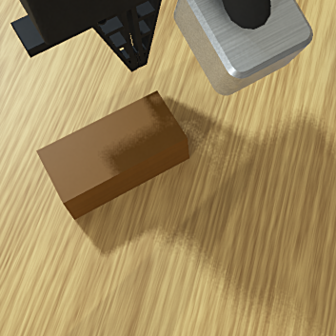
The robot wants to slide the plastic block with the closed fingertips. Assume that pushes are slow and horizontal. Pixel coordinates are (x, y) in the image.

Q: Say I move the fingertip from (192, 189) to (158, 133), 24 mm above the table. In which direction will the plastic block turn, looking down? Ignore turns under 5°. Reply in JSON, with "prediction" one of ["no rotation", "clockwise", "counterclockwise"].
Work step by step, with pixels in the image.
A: In the image, it goes mostly up.
The center of mass is at (116, 154). Projected to the push's height, it's at (113, 147).
The push's line passes right of the center of mass.
Pushing up, right of the center of mass, turns it counterclockwise.
Answer: {"prediction": "counterclockwise"}
